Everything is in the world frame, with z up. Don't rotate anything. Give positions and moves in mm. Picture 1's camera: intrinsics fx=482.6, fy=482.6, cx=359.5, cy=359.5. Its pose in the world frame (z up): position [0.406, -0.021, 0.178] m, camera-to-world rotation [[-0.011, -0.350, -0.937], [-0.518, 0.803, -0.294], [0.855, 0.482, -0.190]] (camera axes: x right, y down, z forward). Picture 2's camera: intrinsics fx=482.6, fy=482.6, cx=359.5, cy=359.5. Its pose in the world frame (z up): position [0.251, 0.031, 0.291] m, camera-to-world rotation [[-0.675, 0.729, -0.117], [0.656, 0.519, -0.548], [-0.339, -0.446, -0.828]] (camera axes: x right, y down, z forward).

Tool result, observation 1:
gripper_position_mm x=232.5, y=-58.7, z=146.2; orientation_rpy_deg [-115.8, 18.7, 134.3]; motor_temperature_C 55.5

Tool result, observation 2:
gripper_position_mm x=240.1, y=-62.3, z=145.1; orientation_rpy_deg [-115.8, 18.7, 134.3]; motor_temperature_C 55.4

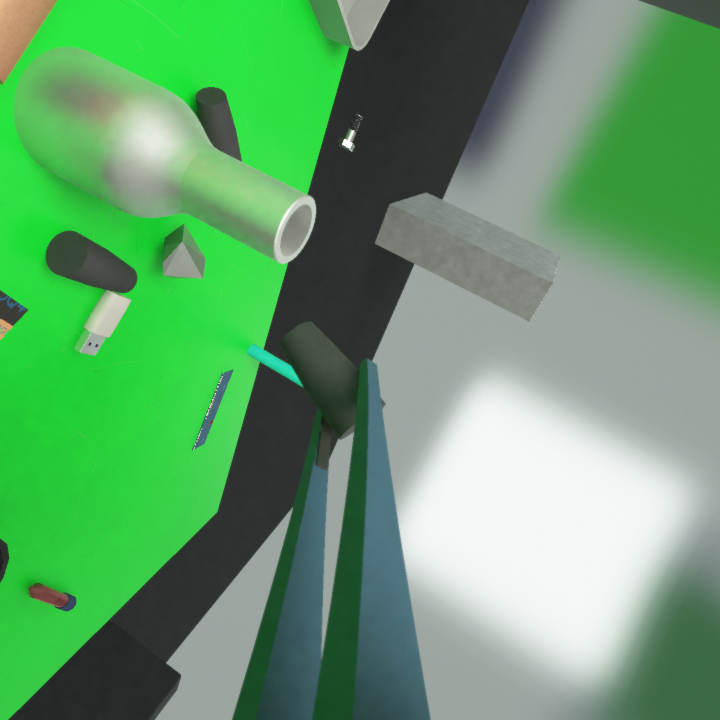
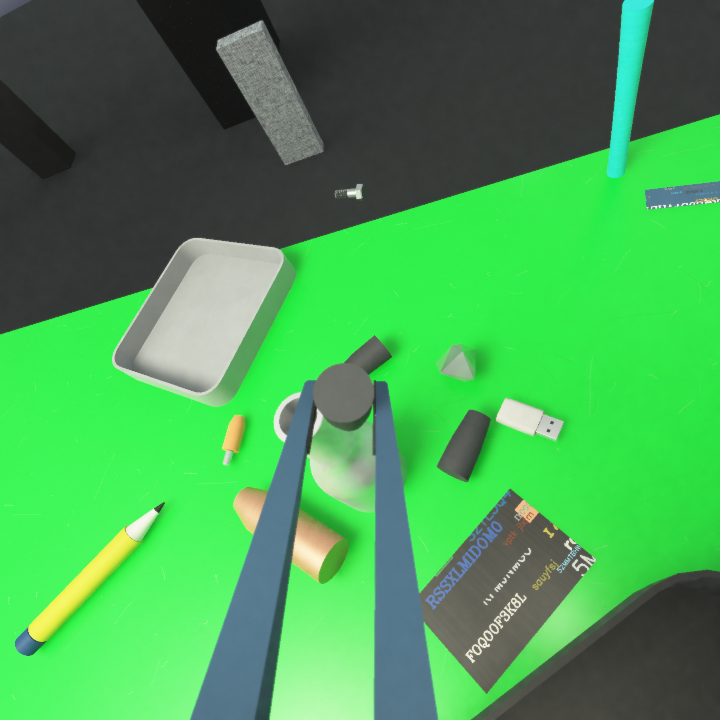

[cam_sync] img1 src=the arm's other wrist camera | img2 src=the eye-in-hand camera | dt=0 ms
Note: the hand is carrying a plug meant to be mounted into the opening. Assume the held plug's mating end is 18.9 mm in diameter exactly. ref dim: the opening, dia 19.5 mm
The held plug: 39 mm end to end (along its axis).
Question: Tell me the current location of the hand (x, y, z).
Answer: x=240.1, y=-62.3, z=145.1
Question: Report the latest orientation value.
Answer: [-115.8, 18.7, 134.3]
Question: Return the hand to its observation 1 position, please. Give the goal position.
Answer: x=232.5, y=-58.7, z=146.2
